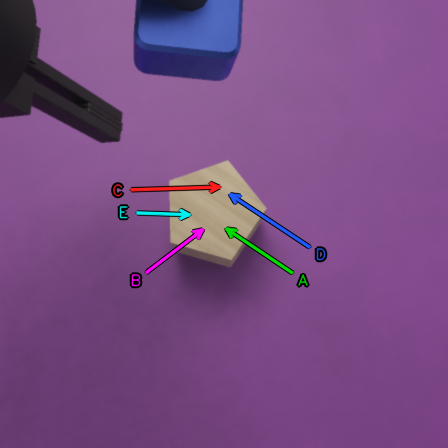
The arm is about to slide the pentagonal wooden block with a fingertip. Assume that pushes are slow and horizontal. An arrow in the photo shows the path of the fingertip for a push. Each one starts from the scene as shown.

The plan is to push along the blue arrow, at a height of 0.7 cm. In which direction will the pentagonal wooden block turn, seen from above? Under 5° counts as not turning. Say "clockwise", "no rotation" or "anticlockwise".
anticlockwise

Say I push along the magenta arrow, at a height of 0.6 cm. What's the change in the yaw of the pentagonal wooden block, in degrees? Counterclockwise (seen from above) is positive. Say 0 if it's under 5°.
0

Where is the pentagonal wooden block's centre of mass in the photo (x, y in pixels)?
[213, 216]
